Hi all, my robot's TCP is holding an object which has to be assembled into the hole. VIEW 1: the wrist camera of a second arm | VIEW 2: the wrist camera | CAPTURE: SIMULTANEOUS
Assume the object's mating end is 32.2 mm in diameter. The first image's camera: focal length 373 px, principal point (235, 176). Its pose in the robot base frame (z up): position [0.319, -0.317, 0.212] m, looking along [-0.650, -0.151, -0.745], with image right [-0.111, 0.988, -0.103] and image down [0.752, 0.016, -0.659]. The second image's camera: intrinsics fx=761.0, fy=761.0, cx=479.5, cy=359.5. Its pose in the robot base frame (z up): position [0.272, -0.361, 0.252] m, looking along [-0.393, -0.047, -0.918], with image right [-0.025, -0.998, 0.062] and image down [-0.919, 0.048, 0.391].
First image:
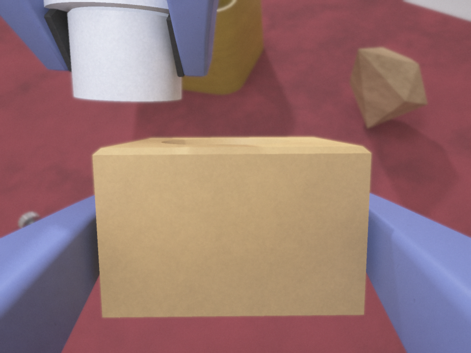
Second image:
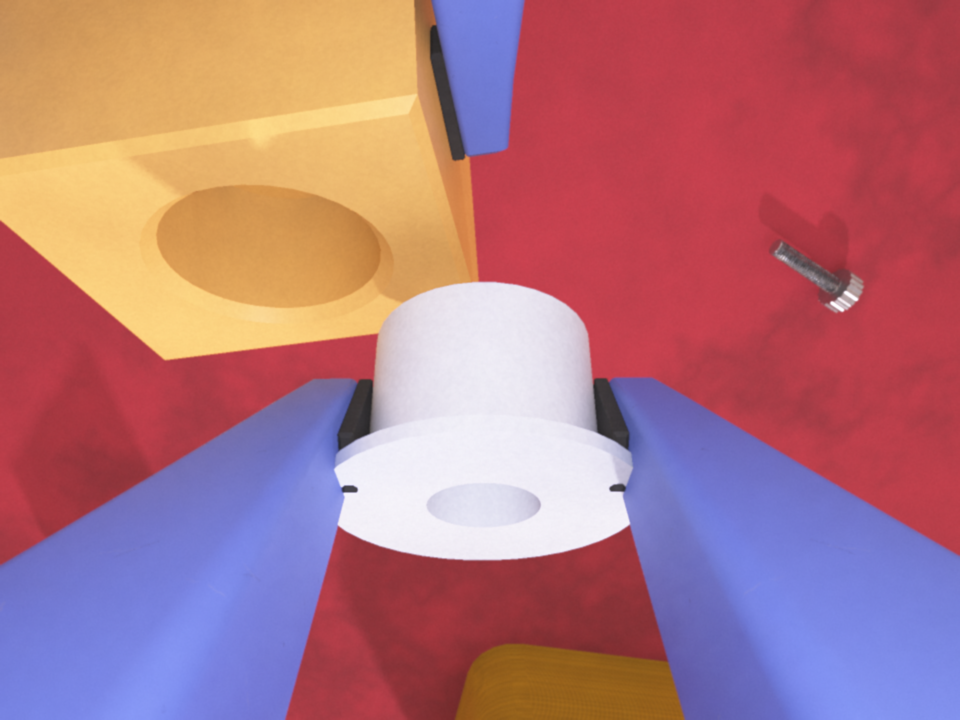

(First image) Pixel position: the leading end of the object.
(129, 97)
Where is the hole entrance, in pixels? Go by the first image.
(226, 141)
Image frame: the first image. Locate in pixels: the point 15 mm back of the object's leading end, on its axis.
(127, 46)
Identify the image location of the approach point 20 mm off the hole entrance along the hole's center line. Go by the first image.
(225, 70)
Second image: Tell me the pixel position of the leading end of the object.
(482, 348)
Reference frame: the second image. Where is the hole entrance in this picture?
(271, 264)
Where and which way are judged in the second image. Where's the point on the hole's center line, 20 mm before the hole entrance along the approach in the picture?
(263, 382)
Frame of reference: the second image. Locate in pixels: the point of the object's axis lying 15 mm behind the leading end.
(483, 436)
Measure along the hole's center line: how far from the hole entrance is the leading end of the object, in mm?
13.4 mm
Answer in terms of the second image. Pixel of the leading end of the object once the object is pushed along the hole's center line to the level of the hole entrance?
(477, 275)
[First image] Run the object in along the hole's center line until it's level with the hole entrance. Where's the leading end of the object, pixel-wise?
(131, 140)
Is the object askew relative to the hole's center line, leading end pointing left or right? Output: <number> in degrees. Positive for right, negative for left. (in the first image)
-1
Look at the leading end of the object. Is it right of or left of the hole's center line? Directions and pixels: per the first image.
left
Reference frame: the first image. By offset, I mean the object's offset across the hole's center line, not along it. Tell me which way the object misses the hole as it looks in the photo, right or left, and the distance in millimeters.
Left, 28.4 millimeters
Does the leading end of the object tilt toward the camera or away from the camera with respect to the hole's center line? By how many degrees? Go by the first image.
away, 8 deg
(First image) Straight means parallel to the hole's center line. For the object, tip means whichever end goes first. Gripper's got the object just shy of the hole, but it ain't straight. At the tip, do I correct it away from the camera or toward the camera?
Toward
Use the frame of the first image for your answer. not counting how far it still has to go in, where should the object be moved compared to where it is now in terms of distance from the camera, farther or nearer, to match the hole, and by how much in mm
nearer, 14.8 mm
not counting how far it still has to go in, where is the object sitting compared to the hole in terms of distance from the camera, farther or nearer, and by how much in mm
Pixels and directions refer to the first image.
farther, 14.8 mm
